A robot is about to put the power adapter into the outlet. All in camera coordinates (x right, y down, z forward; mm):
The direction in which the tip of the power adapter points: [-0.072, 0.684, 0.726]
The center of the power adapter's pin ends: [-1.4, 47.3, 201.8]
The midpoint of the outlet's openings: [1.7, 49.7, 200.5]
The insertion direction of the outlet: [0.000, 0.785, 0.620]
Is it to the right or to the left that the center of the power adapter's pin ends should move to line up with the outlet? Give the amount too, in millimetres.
3.1 mm right
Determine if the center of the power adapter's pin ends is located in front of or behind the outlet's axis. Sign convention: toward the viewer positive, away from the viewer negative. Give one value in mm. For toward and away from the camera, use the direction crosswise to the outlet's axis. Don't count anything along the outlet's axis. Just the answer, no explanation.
-2.5
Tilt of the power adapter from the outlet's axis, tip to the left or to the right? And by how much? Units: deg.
4° left
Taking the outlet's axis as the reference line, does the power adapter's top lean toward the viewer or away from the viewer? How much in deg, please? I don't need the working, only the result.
8° toward
